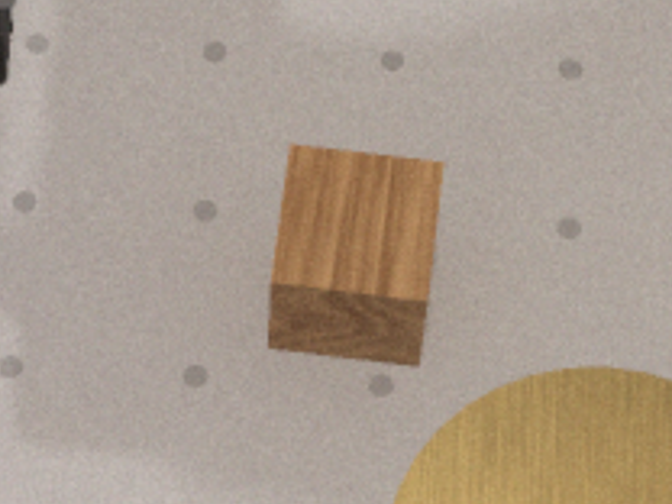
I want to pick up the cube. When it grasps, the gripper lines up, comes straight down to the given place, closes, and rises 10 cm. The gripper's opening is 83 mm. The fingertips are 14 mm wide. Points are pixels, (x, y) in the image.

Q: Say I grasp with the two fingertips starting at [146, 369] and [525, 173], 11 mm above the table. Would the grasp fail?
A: No.
